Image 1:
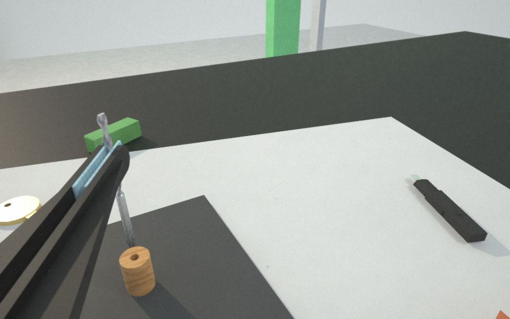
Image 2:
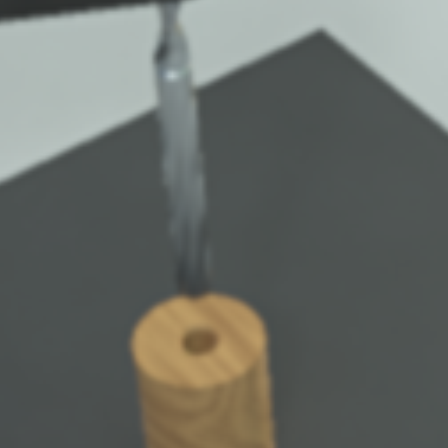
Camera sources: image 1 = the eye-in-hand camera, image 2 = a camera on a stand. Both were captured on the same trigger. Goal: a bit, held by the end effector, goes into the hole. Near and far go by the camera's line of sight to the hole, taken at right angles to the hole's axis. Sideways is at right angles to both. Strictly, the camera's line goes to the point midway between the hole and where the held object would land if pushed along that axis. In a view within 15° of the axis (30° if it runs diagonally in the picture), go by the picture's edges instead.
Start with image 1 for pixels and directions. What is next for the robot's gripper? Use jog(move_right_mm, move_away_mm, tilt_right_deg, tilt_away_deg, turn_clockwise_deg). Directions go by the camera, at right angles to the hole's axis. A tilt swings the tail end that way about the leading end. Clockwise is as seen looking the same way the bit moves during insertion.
jog(-0.1, -0.1, 0, 0, 0)

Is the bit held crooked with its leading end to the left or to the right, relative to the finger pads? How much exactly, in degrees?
0.4 degrees right
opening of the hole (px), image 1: (134, 257)
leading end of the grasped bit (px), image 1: (132, 245)
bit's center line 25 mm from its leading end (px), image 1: (120, 197)
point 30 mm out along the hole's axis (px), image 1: (121, 201)
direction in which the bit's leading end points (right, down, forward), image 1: [0.01, 0.87, 0.49]
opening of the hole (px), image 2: (198, 340)
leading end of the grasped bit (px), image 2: (195, 290)
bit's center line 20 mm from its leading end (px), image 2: (178, 125)
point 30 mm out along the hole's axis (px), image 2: (172, 95)
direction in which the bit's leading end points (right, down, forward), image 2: [0.02, 0.67, 0.74]
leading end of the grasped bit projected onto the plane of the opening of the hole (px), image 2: (200, 340)
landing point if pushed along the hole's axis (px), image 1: (134, 256)
